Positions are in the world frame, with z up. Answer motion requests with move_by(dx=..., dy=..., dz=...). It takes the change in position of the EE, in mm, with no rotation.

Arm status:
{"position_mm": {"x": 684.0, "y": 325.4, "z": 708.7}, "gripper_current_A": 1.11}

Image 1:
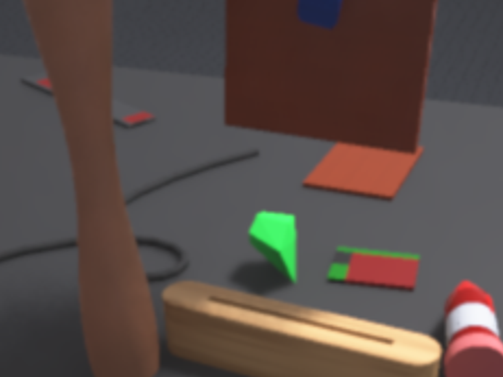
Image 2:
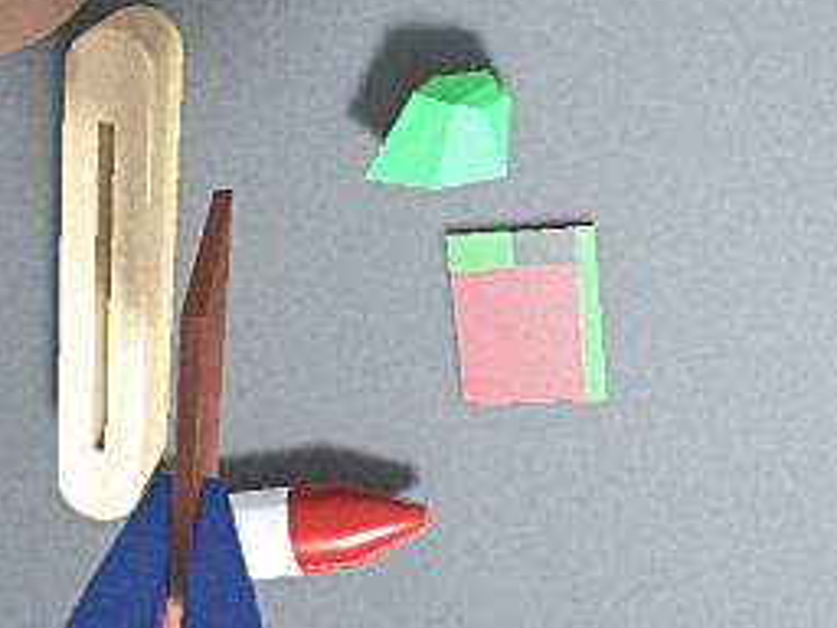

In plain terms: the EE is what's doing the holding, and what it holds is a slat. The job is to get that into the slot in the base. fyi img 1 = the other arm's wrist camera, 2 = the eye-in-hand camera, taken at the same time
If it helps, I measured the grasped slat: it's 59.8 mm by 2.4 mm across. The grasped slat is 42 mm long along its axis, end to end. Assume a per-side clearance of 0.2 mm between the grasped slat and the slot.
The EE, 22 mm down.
move_by(dx=0.0, dy=0.0, dz=-22.0)
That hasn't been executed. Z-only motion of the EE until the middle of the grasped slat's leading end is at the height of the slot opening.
move_by(dx=0.0, dy=0.0, dz=-44.4)
